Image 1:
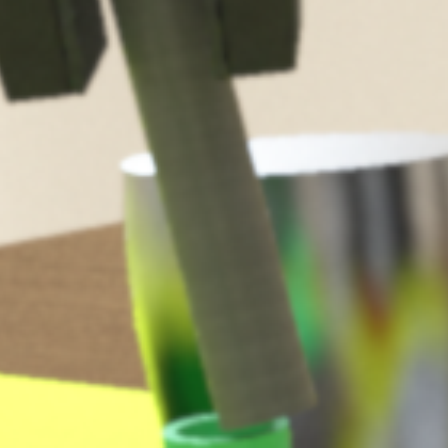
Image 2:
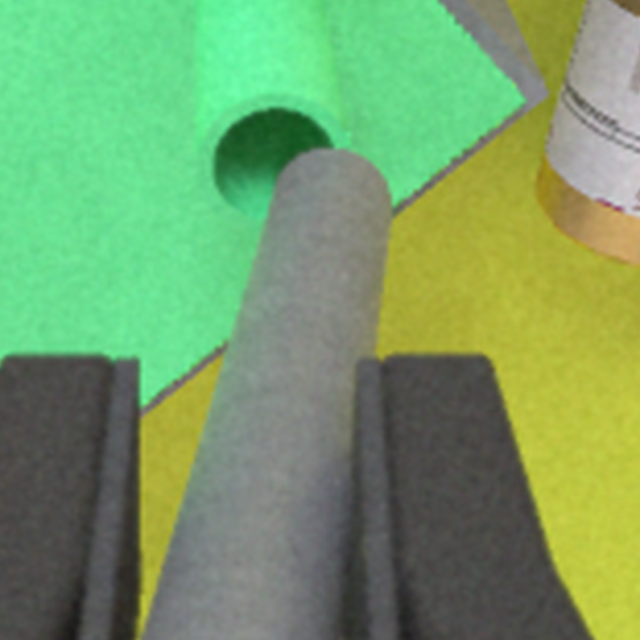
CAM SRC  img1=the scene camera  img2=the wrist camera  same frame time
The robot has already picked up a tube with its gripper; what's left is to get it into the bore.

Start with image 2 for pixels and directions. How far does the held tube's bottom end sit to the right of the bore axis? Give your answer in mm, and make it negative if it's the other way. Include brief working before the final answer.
Tip at (332, 205), bore at (274, 164)
Gap along the axis ≈ 1.8 mm
Pushed straight in, it lands at (330, 196)
Its miss has a component of 51.8 px right
Scale that way ≈ 10.13 px/mm
Offset = 51.8 / 10.13 = 5.1 mm
Answer: 5.1
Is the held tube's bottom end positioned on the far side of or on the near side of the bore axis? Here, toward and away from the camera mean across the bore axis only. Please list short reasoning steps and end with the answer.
Image 2: tip at (332, 205), bore at (274, 164)
Image 1: tip at (268, 416), bore at (225, 427)
Let g be the gap along the axis, d the offset away from image 2's camera, and s the offset to the right in image 2
s ≈ 5.1 mm
In image 2 it looks 4.6 mm out along the axis: 0.5 g + 0.87 d - 0.03 s = 4.6
In image 1 it looks 0.8 mm out along the axis: 0.98 g - 0.22 d + 0.01 s = 0.8
Solving: g = 1.8 mm, d = 4.4 mm
Answer: Far side
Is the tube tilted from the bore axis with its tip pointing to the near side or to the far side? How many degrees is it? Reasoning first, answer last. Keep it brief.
Tip at (332, 205)
50 mm back along its center line: (263, 539)
If it were straight, that would be at (395, 606)
The difference has a component of 76.8 px to the near side
At about 12.39 px/mm, that's 76.8 / 12.39 = 6.2 mm
Its back end leans asin(6.2 / 50) = 7° that way, so its tip points to the far side
Answer: 7° to the far side
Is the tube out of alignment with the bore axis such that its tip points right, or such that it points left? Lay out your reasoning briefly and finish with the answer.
Tip at (332, 205)
50 mm back along its center line: (263, 539)
If it were straight, that would be at (395, 606)
The difference has a component of 123.0 px left
At about 14.96 px/mm, that's 123.0 / 14.96 = 8.2 mm
Its back end leans asin(8.2 / 50) = 9° that way, so its tip points right
Answer: Right
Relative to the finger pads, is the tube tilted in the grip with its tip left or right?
Right
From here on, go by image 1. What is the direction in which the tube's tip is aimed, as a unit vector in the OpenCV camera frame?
[0.24, 0.97, 0.07]
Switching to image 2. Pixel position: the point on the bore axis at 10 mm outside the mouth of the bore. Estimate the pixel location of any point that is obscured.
(279, 220)
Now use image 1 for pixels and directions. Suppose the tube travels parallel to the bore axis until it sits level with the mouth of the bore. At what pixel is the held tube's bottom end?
(269, 430)
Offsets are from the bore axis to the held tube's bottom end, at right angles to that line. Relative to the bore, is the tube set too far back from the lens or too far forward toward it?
Too far forward toward the lens, 4.1 mm.
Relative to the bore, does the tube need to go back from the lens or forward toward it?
Back from the lens, 4.1 mm.
